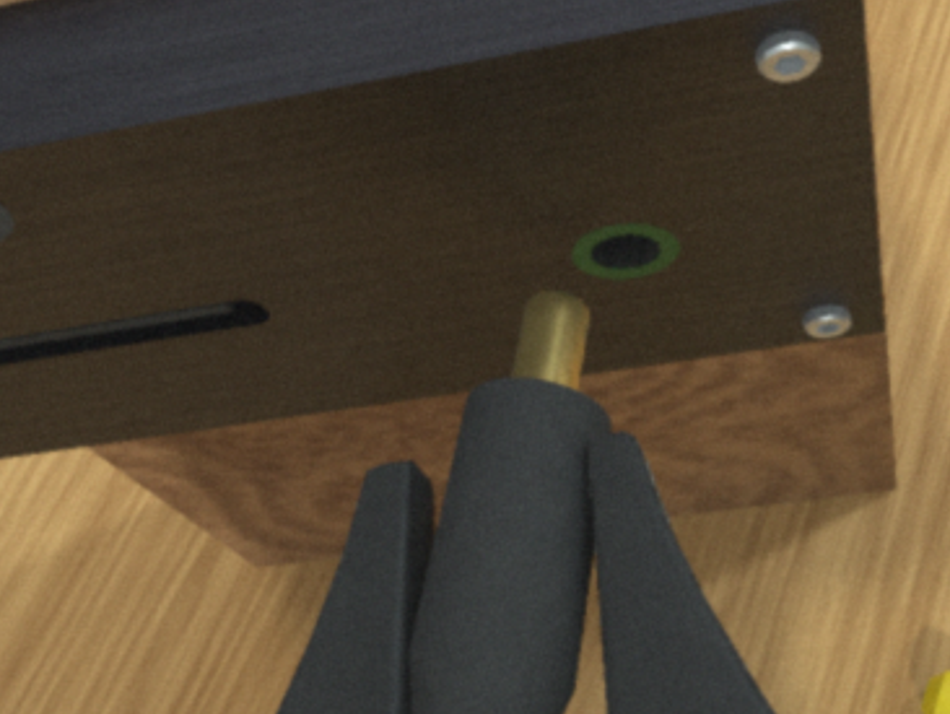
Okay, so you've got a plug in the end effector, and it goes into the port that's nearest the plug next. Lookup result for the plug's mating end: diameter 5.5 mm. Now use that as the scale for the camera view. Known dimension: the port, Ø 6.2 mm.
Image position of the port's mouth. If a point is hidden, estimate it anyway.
[625, 251]

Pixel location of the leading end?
[559, 303]

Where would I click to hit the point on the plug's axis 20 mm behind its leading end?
[518, 523]

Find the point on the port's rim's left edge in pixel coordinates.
[590, 254]

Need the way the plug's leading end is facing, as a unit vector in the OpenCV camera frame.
[0.17, -0.72, 0.67]

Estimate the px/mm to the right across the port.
11.4

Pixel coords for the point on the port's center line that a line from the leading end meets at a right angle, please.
[630, 303]

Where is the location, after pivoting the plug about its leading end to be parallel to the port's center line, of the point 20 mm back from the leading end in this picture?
[573, 538]

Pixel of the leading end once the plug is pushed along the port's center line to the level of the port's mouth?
[555, 251]

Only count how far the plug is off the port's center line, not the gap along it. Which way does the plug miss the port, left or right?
left

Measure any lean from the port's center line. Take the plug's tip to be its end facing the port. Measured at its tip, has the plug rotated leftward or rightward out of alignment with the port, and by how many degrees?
Rightward, 12°

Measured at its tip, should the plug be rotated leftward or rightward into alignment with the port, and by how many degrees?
Leftward, 12°

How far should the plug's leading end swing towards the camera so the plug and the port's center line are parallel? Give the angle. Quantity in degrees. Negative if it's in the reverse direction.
+7

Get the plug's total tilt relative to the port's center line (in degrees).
14
